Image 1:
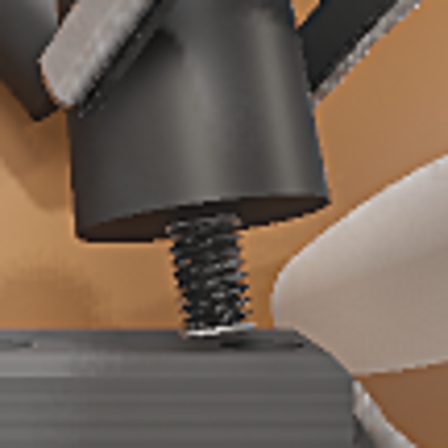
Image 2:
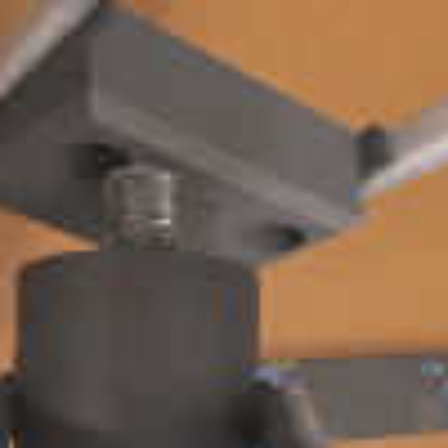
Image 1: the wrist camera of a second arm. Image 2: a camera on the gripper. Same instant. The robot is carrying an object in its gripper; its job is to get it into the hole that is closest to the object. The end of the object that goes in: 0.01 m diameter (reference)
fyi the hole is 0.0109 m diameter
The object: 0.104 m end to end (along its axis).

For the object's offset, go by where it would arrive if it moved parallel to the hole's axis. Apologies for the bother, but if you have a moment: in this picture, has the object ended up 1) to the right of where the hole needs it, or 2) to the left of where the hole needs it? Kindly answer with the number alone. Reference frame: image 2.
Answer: 1

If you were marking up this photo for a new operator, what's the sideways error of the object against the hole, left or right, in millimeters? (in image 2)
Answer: Right, 6.7 mm

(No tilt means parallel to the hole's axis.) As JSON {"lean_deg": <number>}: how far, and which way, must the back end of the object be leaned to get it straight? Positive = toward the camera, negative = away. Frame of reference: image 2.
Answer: {"lean_deg": 11}

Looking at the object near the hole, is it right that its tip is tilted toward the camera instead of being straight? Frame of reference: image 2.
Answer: Yes
